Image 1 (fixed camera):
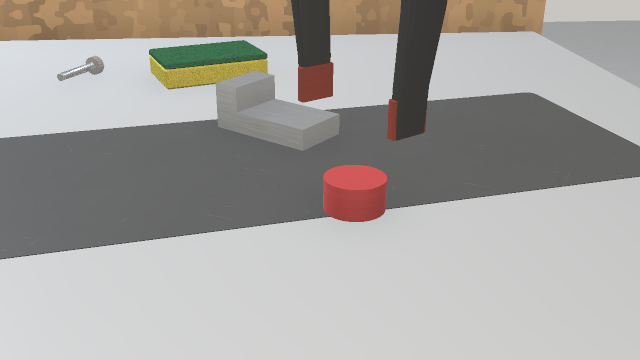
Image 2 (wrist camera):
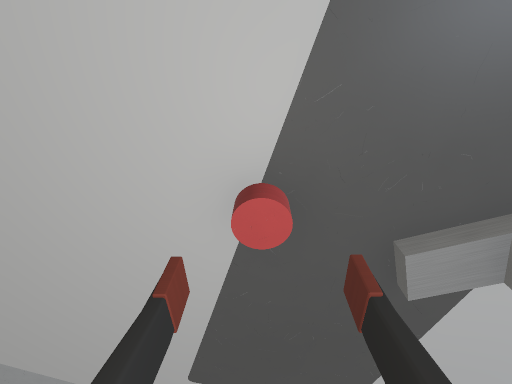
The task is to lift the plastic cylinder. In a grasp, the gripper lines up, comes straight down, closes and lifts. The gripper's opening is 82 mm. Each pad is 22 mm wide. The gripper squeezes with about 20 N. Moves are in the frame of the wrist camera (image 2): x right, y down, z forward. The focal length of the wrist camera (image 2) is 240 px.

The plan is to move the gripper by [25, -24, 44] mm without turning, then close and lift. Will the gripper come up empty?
Yes
